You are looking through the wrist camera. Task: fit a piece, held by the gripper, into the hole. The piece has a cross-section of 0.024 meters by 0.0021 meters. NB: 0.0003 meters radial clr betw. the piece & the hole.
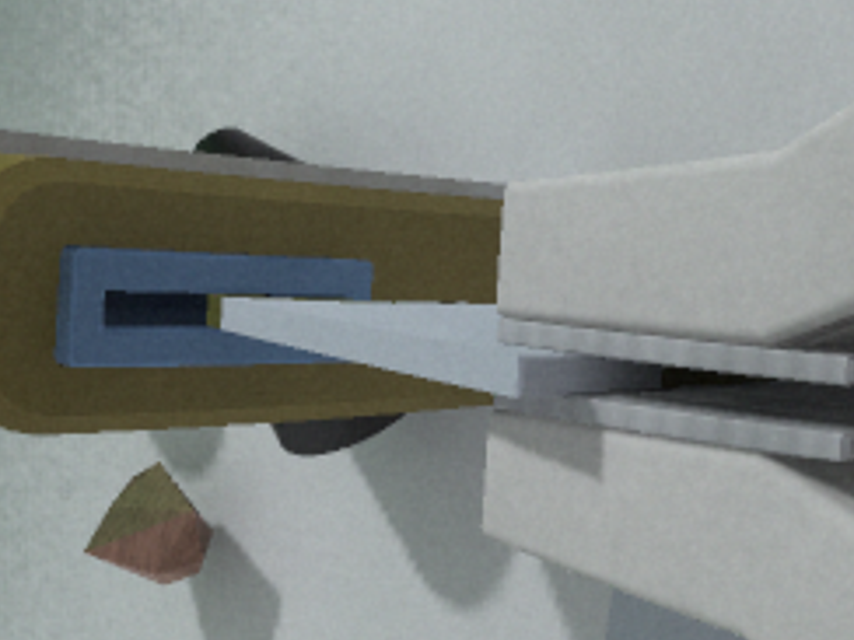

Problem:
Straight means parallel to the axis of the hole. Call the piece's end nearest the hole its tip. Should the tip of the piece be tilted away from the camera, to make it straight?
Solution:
No

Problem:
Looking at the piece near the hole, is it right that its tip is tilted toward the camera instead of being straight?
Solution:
No

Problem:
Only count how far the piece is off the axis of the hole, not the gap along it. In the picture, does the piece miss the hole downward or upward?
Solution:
It misses upward in the picture.

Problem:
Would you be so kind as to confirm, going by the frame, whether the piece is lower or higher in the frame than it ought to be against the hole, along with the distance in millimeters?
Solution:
Higher, 1 mm

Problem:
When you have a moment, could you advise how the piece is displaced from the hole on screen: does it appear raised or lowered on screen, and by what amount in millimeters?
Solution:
Raised, 1 mm

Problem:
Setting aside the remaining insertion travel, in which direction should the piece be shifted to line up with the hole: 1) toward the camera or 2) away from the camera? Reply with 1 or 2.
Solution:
2

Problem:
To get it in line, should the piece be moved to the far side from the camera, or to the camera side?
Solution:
To the far side from the camera, 1 mm.

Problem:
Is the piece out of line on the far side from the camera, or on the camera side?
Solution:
On the camera side, 1 mm.
